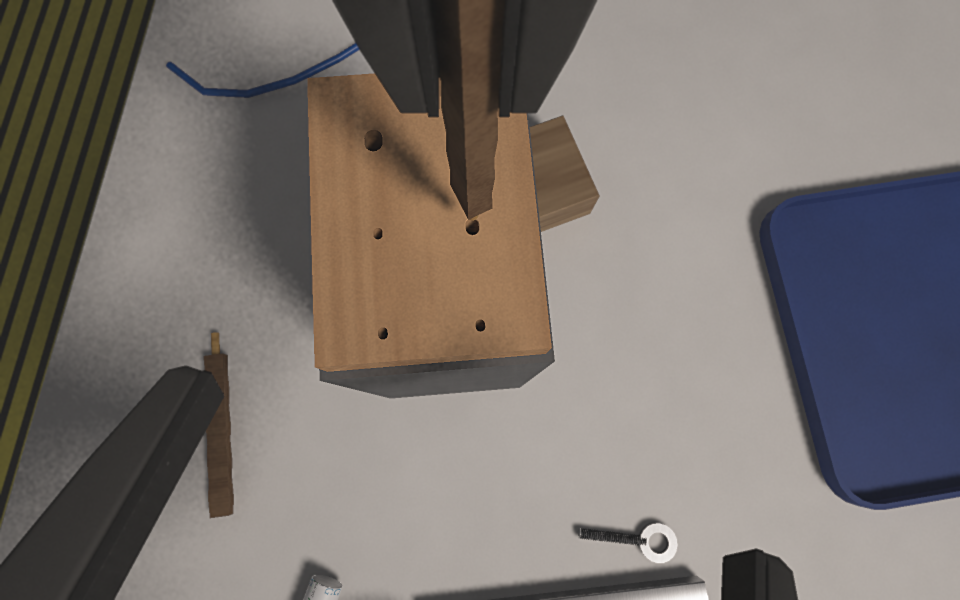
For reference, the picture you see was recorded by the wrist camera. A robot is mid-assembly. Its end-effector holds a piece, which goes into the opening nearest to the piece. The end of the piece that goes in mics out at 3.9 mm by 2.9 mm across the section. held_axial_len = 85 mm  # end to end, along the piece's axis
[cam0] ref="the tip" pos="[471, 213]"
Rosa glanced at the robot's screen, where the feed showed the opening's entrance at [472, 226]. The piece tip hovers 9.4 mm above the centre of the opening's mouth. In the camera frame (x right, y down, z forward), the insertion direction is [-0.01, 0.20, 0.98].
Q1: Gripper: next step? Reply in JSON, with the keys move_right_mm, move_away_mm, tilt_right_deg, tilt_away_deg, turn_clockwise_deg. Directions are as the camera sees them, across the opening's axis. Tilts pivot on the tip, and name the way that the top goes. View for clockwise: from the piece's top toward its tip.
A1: {"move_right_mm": 0.0, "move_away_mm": -0.1, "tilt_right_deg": 0, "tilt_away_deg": 0, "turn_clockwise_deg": 22}
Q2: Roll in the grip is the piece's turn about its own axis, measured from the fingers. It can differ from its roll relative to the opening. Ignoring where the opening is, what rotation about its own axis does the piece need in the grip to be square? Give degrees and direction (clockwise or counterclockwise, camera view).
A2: 26.4° clockwise
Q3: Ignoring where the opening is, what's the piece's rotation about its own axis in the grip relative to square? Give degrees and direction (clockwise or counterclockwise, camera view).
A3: 26.4° counterclockwise
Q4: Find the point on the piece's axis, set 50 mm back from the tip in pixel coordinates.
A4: [468, 103]
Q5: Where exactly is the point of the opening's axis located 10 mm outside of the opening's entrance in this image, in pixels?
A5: [471, 212]
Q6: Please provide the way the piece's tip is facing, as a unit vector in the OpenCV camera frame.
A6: [-0.01, 0.19, 0.98]
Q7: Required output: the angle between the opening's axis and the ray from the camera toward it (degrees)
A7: 18.8°
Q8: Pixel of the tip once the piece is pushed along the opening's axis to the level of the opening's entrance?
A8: [471, 226]
